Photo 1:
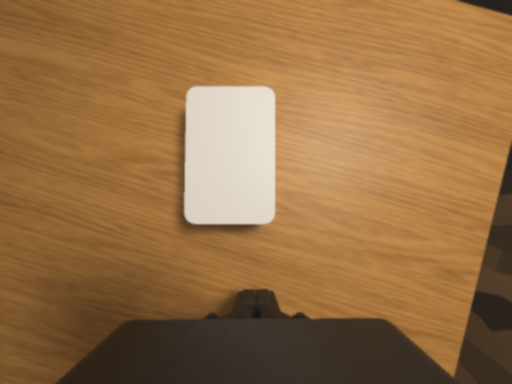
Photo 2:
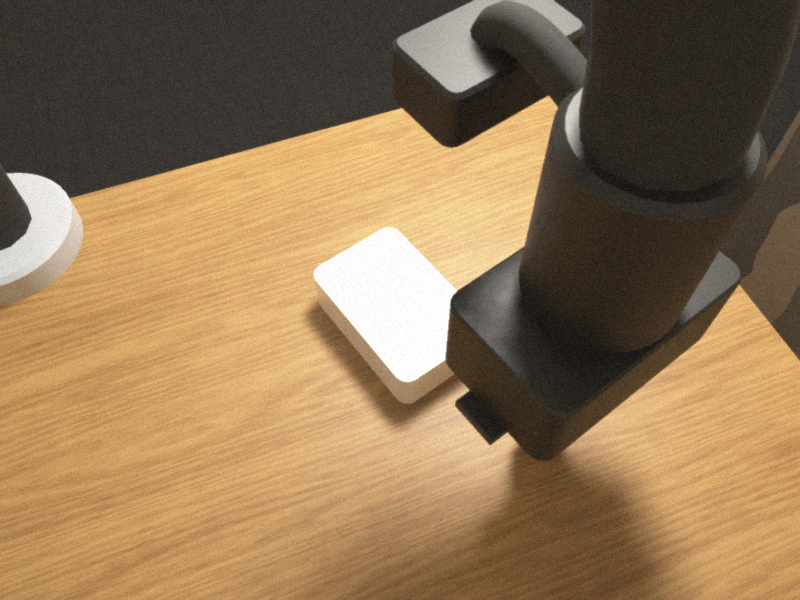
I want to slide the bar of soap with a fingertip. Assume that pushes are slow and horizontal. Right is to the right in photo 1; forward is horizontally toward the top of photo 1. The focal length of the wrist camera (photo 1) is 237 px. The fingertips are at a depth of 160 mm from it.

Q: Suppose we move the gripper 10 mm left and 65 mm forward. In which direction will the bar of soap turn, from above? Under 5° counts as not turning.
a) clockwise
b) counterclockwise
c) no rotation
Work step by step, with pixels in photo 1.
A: The push goes from (255, 301) to (240, 204).
In photo 1, it goes mostly up.
The center of mass is at (232, 158).
The push's line passes through the center of mass.
Pushing up, through the center of mass, slides it with almost no turn.
Answer: c

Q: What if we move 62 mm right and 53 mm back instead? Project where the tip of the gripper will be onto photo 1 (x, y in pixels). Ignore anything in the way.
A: (348, 380)

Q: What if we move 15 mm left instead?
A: (234, 301)
